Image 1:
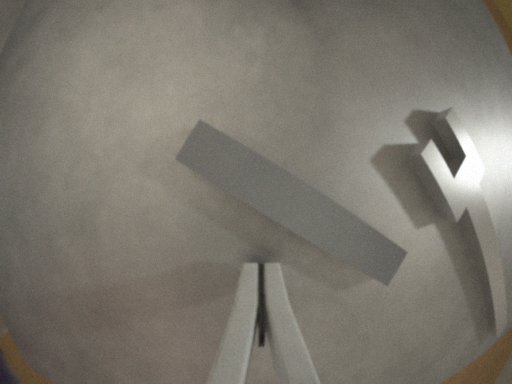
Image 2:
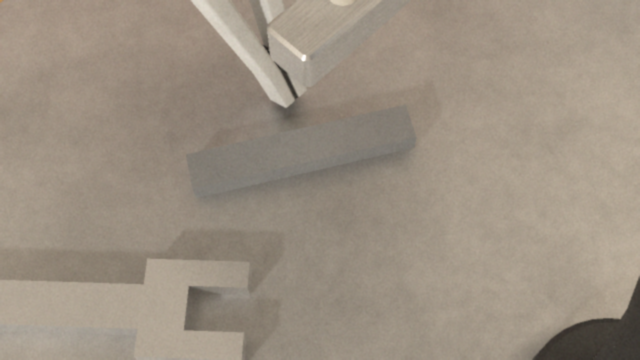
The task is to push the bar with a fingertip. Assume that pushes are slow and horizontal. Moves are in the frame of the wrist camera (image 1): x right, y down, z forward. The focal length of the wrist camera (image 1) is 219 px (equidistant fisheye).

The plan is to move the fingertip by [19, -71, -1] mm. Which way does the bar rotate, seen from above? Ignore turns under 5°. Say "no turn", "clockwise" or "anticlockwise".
clockwise
